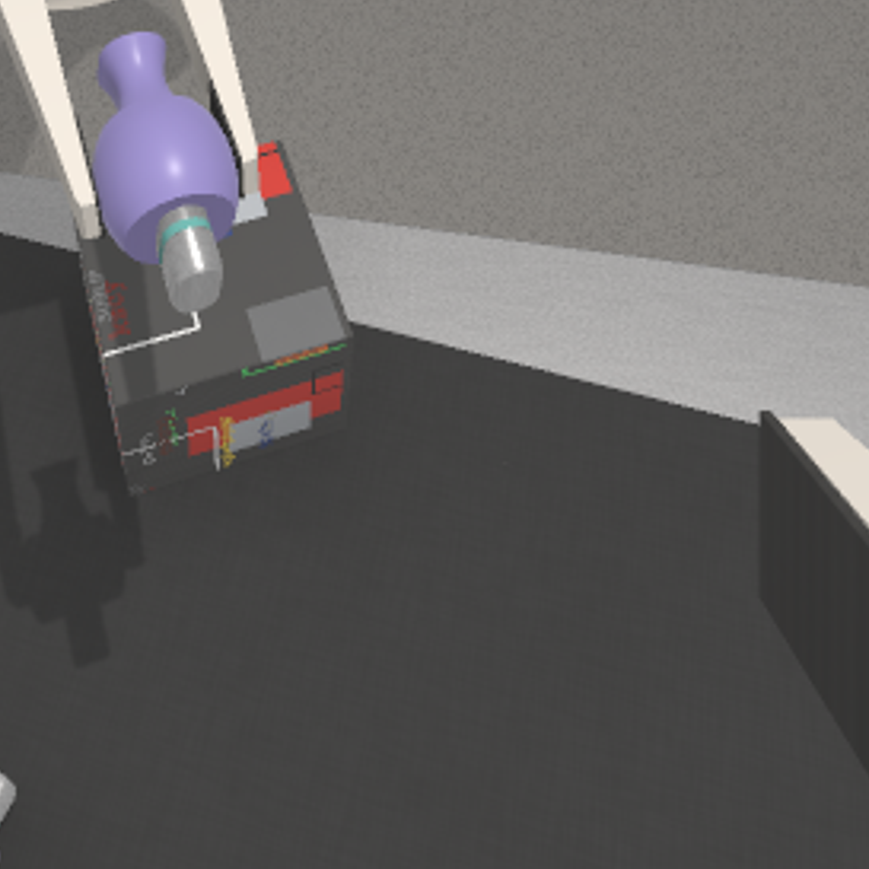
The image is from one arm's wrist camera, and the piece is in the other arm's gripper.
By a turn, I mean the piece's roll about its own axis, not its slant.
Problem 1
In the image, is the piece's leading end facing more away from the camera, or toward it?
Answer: Toward
